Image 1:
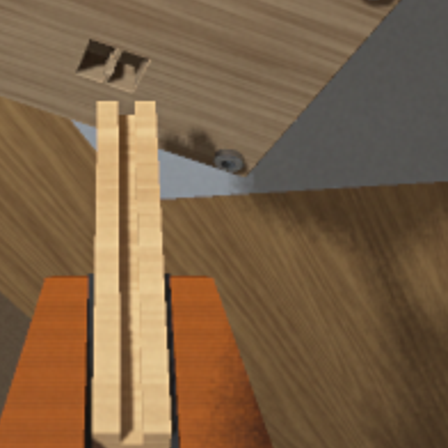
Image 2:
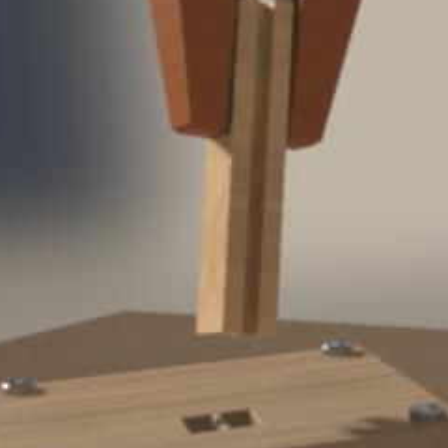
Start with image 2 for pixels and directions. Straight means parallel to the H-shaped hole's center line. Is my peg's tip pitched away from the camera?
No.
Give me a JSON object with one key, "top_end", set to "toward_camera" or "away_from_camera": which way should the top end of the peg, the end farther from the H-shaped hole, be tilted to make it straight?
{"top_end": "toward_camera"}
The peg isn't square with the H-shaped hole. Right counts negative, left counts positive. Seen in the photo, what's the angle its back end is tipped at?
-8°
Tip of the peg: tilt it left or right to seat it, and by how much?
Right by 8°
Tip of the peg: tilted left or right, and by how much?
Left by 8°
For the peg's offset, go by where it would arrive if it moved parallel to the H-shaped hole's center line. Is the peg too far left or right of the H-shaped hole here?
right
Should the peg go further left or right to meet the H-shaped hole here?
left
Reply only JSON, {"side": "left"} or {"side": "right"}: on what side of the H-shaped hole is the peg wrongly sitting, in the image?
{"side": "right"}
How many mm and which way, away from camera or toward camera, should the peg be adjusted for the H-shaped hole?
5 mm toward the camera.
